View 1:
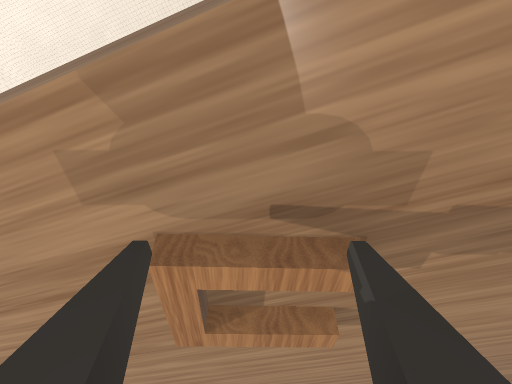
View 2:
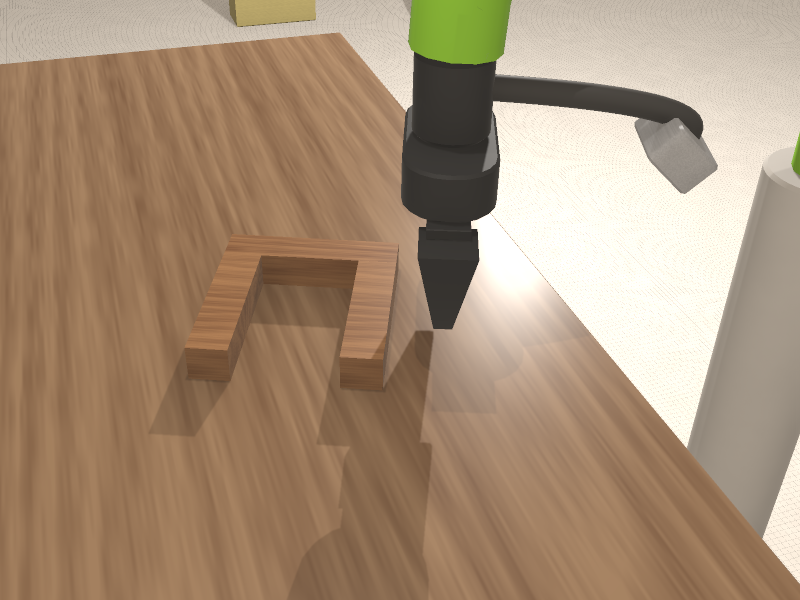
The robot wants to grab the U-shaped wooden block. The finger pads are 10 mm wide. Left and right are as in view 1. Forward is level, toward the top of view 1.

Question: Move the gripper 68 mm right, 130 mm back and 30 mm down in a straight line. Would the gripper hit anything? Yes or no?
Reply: Yes
